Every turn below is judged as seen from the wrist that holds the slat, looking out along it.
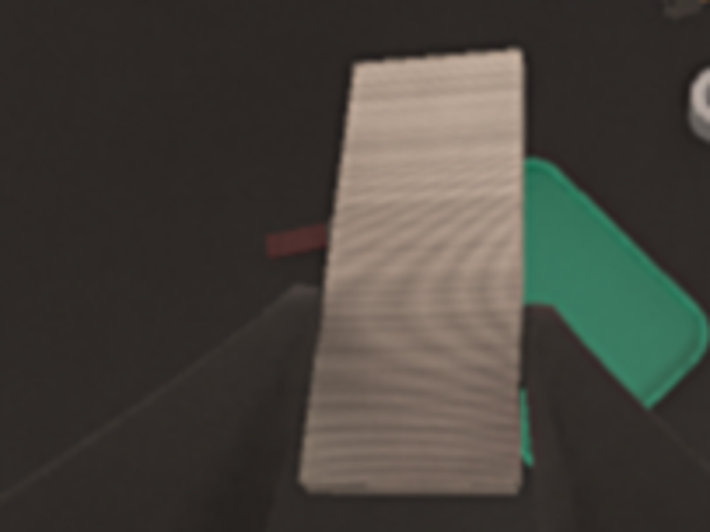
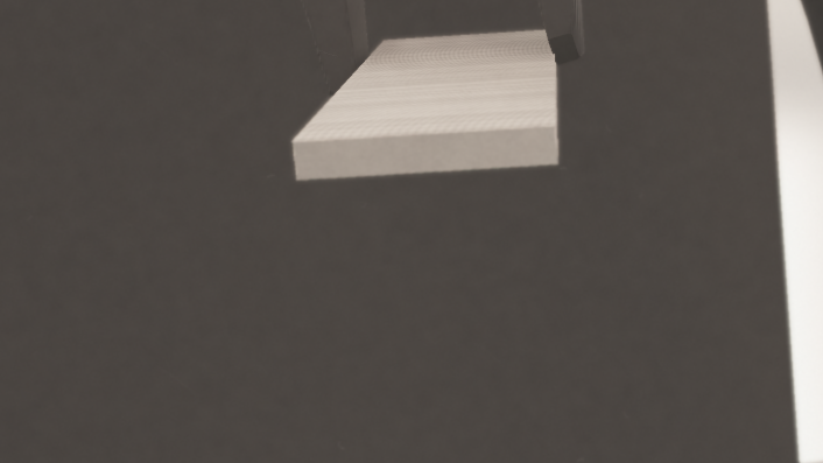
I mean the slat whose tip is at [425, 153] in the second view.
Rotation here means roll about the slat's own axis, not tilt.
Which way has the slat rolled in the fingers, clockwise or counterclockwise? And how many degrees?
Counterclockwise, 13°
